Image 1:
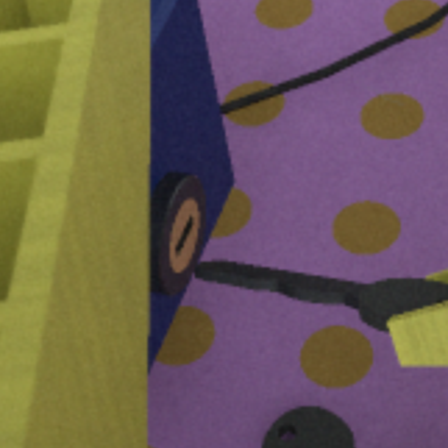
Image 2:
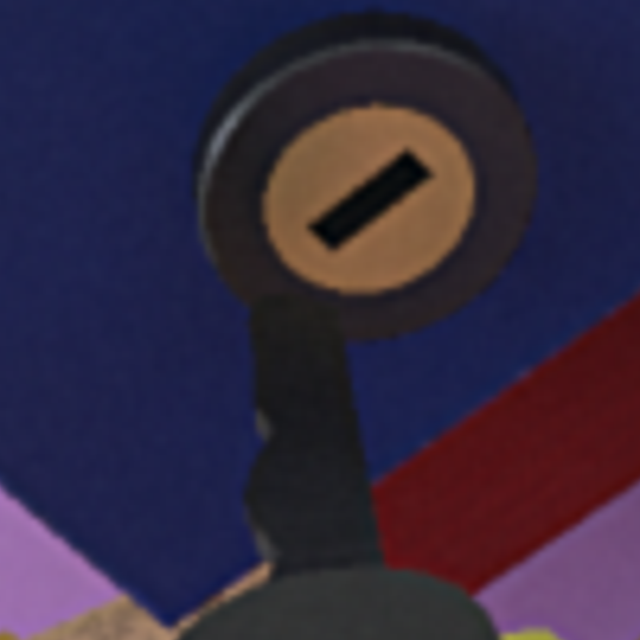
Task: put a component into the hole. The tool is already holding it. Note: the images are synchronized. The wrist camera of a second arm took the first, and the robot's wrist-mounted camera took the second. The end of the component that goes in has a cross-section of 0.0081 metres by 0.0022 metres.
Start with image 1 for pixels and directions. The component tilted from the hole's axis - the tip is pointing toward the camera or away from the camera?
away

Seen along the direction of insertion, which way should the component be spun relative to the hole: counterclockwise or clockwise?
It should be spun counterclockwise.

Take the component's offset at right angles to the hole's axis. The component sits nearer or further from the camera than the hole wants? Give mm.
Nearer, 6 mm.

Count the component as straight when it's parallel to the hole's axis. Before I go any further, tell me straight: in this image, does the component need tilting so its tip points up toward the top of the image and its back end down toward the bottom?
Yes

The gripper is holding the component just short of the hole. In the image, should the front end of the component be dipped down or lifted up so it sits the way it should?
up
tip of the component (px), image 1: (197, 269)
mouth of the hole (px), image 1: (184, 235)
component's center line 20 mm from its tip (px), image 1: (299, 287)
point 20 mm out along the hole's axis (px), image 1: (283, 255)
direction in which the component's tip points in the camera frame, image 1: [-0.91, -0.05, 0.41]
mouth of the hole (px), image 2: (369, 201)
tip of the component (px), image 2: (275, 308)
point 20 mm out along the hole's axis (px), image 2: (415, 370)
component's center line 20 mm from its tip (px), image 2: (300, 476)
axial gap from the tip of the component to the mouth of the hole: 6 mm
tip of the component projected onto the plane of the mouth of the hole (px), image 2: (265, 259)
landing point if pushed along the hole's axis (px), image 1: (168, 263)

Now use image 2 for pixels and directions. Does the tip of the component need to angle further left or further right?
Further left

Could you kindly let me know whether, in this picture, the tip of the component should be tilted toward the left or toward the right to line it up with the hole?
The tip should be tilted toward the left.
